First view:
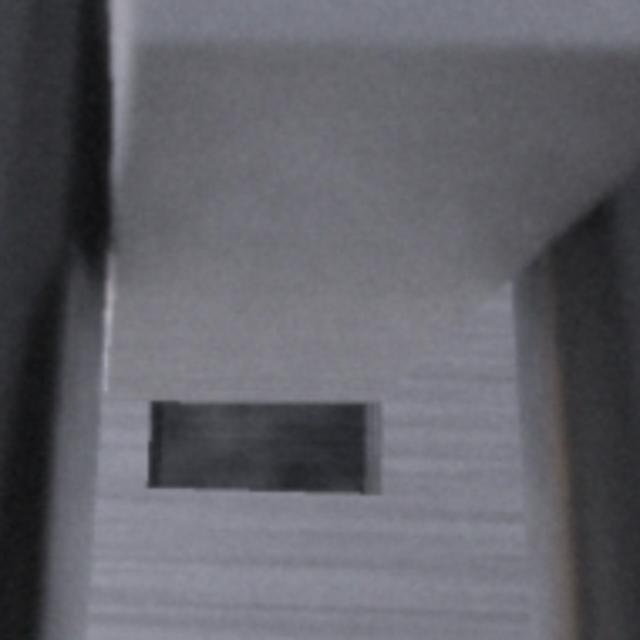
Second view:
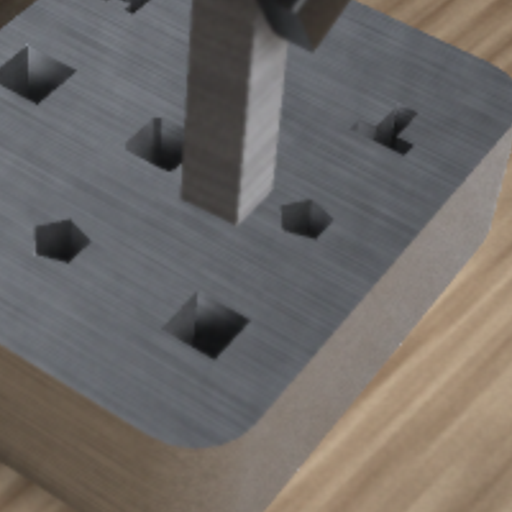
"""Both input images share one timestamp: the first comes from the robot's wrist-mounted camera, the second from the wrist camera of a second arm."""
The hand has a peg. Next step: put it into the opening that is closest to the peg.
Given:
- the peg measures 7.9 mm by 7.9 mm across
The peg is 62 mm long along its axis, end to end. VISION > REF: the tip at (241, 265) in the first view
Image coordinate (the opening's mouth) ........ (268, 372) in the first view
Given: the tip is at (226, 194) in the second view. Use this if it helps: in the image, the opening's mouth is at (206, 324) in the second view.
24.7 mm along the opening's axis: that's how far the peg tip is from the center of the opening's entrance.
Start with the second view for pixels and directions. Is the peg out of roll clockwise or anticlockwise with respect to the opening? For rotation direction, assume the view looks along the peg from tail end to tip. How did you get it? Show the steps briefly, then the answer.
Across its tip, its midline runs from (198, 181) to (254, 207)
Matched to the opening, that would run from (199, 180) to (254, 208)
So it's rolled about 2° anticlockwise
=> anticlockwise
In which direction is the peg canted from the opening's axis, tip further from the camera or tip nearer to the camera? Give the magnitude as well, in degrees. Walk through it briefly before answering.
If it were straight, the peg would be seen about 45° from end-on
It's seen about 48° from end-on
Its tail end leans 48 - 45 = 3° further from the camera, so its tip points nearer to the camera
=> nearer, 3°
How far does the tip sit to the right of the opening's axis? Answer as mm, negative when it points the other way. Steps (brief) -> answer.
Tip at (226, 194), opening at (206, 324)
Gap along the axis ≈ 24.7 mm
Pushed straight in, it lands at (212, 328)
Its miss has a component of 7.0 px to the right
Scale that way ≈ 7.75 px/mm
Offset = 7.0 / 7.75 = 0.9 mm
=> +0.9
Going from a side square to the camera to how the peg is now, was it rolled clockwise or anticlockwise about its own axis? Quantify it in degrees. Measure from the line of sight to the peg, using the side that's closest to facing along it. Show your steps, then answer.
Across its tip, its midline runs from (198, 181) to (254, 207)
Square to the camera, that would run from (193, 191) to (259, 197)
So it's rolled about 29° clockwise
=> clockwise, 29°
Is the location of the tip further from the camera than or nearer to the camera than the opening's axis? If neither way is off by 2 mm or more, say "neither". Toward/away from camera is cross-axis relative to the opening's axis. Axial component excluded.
neither
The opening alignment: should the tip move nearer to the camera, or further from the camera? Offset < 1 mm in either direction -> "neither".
neither
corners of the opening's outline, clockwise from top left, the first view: (156, 252), (387, 260), (382, 494), (147, 487)
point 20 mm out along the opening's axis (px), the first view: (274, 290)
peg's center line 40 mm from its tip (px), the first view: (332, 30)
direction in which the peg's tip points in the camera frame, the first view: [-0.06, 0.26, 0.96]
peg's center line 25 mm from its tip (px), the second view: (240, 24)
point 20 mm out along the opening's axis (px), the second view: (216, 217)
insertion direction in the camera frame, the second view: [-0.04, 0.70, 0.71]
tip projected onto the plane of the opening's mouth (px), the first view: (239, 371)
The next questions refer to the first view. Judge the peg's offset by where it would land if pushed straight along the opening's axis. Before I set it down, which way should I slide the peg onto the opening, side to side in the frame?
Right
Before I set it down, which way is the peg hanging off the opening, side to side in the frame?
Left
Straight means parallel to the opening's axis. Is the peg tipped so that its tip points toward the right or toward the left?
Its tip points toward the left.
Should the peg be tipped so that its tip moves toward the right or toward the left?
Its tip should move toward the right.
